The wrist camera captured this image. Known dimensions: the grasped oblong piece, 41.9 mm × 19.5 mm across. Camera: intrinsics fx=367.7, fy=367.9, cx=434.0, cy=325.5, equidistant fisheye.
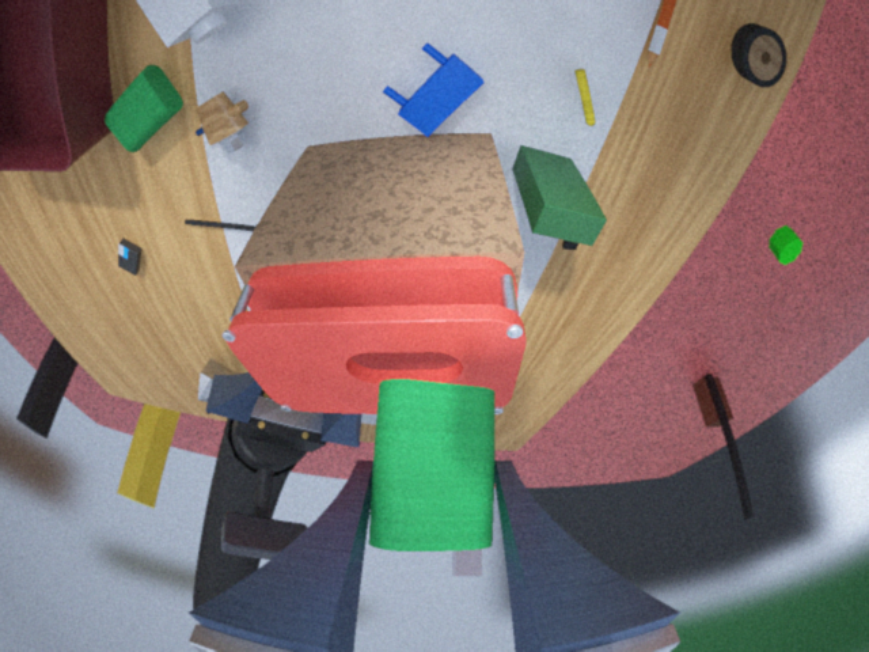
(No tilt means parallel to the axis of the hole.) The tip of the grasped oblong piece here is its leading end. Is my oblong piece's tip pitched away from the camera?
No.
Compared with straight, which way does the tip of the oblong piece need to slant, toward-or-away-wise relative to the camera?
Away from the camera
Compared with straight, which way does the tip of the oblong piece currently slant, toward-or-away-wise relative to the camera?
Toward the camera
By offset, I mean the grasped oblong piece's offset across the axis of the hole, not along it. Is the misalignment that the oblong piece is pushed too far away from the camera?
No
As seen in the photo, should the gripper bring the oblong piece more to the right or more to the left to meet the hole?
It should bring it more to the left.
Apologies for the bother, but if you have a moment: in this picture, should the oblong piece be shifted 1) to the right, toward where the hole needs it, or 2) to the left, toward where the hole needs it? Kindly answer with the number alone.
2
